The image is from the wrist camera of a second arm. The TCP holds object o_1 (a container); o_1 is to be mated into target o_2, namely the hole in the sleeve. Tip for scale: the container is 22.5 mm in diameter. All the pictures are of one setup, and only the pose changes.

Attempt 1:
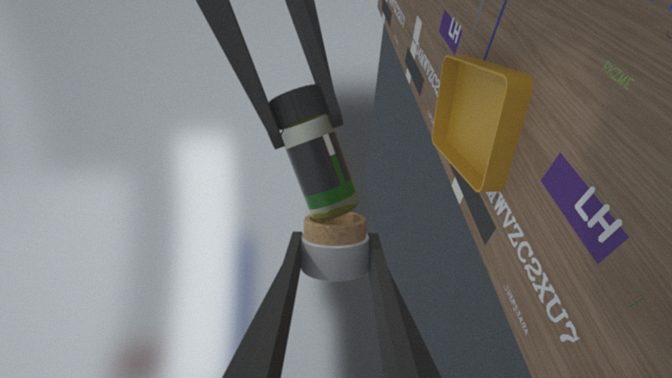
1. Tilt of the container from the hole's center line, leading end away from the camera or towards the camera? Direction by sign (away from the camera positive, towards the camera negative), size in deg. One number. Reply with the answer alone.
0
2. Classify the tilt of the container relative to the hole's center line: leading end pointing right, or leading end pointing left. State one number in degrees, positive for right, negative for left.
20
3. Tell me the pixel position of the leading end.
(337, 212)
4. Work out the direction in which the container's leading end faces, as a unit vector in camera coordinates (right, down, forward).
[0.34, 0.93, 0.15]
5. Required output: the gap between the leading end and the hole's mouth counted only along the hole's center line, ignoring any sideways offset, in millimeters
4 mm

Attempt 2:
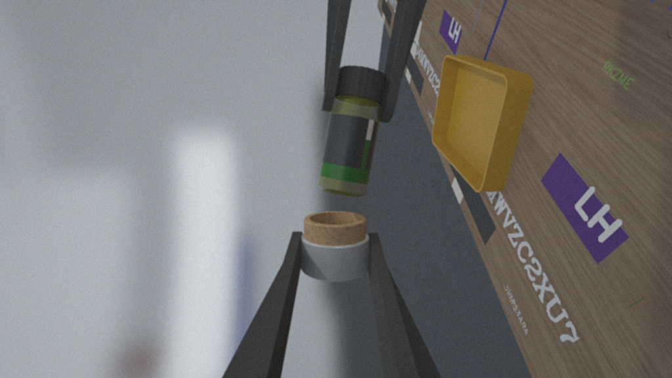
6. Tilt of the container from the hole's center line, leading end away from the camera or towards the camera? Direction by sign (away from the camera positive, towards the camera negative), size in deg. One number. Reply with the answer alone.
-4
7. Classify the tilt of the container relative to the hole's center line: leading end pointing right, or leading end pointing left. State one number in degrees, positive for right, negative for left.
-10
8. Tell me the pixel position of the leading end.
(341, 192)
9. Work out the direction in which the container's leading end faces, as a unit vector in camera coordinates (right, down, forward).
[-0.17, 0.98, 0.09]
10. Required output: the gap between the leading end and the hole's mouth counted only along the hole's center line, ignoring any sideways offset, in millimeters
12 mm

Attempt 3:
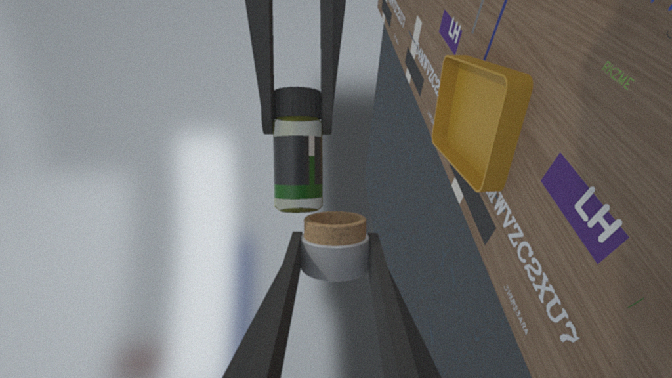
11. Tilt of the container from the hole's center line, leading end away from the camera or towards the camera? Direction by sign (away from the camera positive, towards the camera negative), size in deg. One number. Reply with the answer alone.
-5
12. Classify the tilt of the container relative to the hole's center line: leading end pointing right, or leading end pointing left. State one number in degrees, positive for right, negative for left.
0
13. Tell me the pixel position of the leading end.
(298, 210)
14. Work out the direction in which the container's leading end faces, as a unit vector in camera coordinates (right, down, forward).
[0.00, 1.00, 0.08]
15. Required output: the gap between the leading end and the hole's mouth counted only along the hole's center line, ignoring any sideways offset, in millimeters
3 mm

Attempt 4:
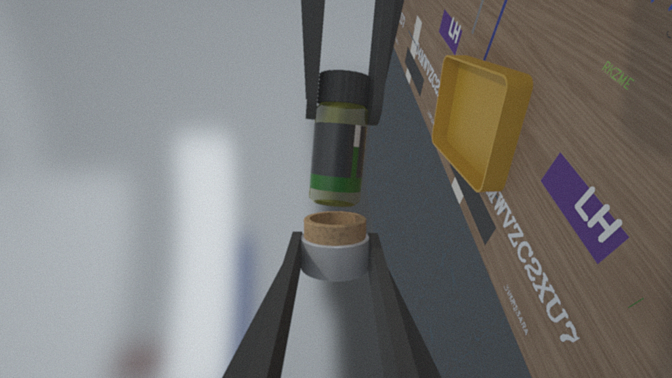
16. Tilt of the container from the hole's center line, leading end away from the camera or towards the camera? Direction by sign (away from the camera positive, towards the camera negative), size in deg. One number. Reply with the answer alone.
-2
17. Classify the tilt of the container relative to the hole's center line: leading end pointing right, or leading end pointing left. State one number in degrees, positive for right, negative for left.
-5
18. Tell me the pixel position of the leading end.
(333, 202)
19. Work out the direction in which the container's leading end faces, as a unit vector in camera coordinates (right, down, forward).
[-0.09, 0.99, 0.12]
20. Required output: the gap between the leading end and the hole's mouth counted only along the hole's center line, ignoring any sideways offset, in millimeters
8 mm

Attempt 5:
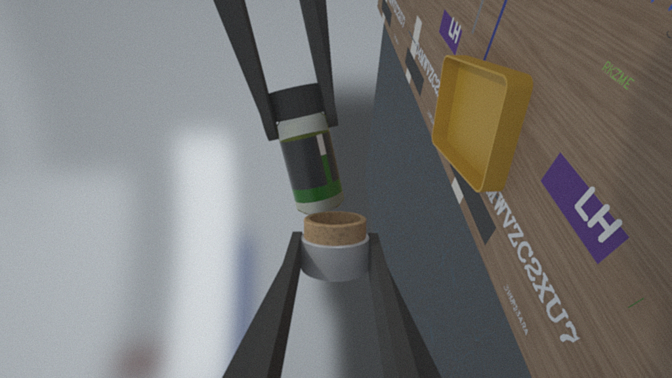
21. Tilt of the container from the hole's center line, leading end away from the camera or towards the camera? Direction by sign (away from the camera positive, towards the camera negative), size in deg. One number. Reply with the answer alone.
6
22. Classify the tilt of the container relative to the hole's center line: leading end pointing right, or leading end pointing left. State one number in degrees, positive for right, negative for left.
13
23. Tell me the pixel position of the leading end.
(321, 206)
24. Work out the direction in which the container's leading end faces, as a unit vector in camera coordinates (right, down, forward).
[0.21, 0.94, 0.26]
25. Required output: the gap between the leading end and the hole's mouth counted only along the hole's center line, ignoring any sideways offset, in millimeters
5 mm

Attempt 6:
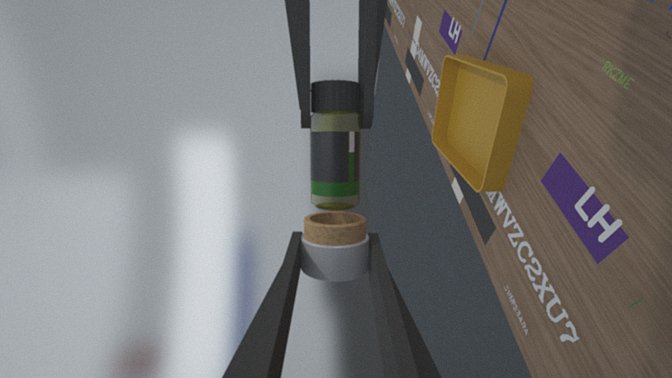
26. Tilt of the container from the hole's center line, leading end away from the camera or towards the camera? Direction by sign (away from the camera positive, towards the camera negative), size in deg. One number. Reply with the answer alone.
0
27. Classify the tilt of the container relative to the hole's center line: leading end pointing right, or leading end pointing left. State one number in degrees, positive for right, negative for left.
0
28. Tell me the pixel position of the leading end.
(335, 206)
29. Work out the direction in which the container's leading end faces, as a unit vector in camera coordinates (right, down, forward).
[0.00, 0.99, 0.16]
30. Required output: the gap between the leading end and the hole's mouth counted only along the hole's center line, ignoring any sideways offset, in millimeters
6 mm
